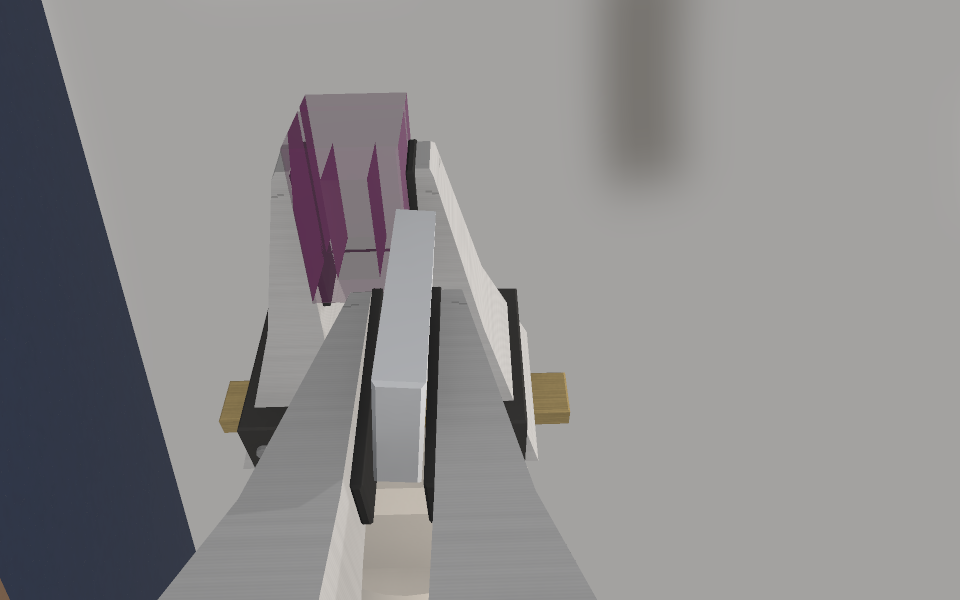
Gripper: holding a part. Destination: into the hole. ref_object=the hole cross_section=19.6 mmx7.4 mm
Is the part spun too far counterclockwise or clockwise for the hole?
Clockwise
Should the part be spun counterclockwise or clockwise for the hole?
Counterclockwise
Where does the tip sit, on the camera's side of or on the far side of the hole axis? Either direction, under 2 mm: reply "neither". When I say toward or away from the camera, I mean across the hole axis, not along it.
neither
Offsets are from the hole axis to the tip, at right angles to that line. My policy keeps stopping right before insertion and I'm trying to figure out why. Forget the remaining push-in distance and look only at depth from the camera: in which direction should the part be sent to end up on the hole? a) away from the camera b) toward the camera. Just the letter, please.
b
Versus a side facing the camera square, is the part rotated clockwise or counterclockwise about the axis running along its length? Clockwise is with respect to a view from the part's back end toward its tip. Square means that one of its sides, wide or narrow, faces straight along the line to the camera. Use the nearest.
Counterclockwise
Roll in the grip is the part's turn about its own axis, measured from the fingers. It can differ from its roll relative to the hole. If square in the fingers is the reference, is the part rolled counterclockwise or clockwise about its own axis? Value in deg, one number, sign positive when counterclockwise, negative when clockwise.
-6
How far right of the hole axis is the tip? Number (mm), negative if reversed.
11
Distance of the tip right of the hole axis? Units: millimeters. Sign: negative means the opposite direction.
11
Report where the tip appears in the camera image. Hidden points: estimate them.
(414, 256)
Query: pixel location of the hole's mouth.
(351, 232)
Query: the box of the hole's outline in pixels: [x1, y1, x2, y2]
[319, 179, 379, 280]
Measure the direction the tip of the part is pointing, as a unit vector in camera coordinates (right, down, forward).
[-0.02, -0.62, 0.78]
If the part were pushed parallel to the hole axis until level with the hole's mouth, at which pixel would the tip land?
(415, 248)
